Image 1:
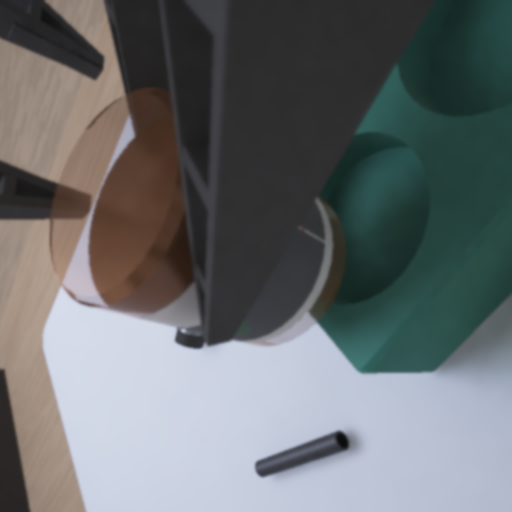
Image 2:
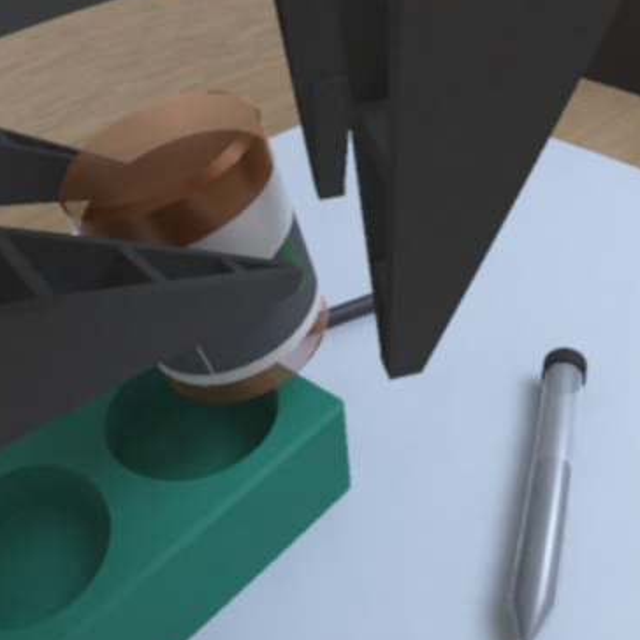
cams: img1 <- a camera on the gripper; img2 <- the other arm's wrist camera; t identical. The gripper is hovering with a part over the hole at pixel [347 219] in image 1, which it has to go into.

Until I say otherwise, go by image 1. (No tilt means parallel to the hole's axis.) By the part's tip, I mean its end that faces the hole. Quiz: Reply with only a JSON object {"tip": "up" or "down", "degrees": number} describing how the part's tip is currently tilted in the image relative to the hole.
{"tip": "down", "degrees": 10}

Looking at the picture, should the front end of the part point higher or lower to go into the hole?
higher

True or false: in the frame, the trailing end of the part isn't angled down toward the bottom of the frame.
True

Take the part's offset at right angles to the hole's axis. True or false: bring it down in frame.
False

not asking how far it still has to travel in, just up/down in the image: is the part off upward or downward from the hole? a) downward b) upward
a

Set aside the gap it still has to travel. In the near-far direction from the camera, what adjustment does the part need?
Move it nearer the camera.

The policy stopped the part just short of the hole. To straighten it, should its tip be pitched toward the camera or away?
Its tip should be pitched toward the camera.

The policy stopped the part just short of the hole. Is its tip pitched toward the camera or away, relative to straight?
Its tip is pitched away from the camera.
